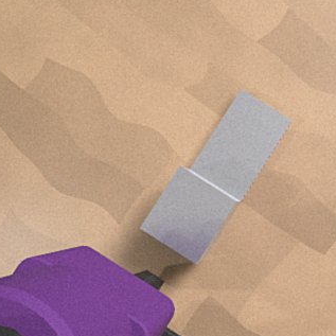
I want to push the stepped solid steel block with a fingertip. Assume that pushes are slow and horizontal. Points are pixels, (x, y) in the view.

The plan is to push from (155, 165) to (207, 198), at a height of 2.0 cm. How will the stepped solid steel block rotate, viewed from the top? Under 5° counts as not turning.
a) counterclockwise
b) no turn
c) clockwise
b
